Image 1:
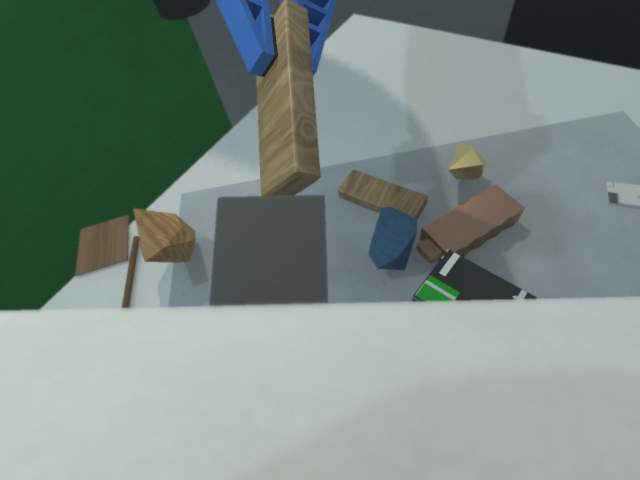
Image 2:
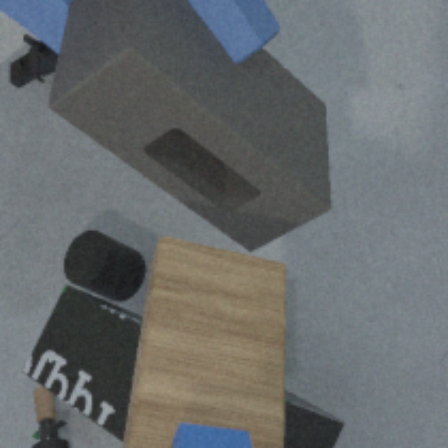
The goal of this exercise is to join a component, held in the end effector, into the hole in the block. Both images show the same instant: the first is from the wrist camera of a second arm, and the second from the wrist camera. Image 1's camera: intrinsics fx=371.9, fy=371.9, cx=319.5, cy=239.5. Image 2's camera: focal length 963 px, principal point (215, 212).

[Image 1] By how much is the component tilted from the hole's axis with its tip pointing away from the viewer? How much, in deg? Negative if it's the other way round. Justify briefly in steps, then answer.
Tip at (289, 191)
50 mm back along its center line: (281, 45)
If it were straight, that would be at (290, 56)
The difference has a component of 11.3 px toward the viewer
At about 2.44 px/mm, that's 11.3 / 2.44 = 4.6 mm
Its rear end leans asin(4.6 / 50) = 5° that way, so its tip points away from the viewer
=> 5
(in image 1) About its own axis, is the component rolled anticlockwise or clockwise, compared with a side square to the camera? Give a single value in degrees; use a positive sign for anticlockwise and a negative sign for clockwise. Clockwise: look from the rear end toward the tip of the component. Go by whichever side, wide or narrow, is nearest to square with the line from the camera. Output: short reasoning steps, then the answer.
Across its tip, its midline runs from (279, 189) to (299, 192)
Square to the camera, that would run from (277, 191) to (300, 190)
So it's rolled about 30° anticlockwise
=> 30
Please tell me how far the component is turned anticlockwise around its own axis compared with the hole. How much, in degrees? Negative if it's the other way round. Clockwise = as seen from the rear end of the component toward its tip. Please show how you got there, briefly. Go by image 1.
Across its tip, its midline runs from (279, 189) to (299, 192)
Matched to the hole, that would run from (277, 191) to (300, 190)
So it's rolled about 33° anticlockwise
=> 33
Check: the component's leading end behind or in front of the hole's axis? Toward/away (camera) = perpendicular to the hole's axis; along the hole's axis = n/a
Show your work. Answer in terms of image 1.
Image 1: tip at (289, 191), hole at (287, 242)
Image 2: tip at (218, 262), hole at (203, 172)
Let g be the gap along the axis, d the offset away from image 1's camera, and s the offset to the right in image 1
s ≈ 0.4 mm
In image 1 it looks 15.1 mm out along the axis: 0.95 g - 0.32 d = 15.1
In image 2 it looks 3.6 mm across the axis (right is positive): 0.77 d - 0.64 s = 3.6
Solving: g = 17.6 mm, d = 5.0 mm
=> Behind
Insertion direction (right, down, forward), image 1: [0.02, 0.94, -0.33]
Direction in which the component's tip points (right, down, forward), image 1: [0.07, 0.97, -0.23]
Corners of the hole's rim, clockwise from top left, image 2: (140, 149), (176, 125), (263, 193), (227, 214)
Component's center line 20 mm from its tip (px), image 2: (211, 353)
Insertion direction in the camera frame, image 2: [0.04, -0.76, 0.65]
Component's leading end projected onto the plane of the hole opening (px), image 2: (222, 186)
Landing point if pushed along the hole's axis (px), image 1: (289, 248)
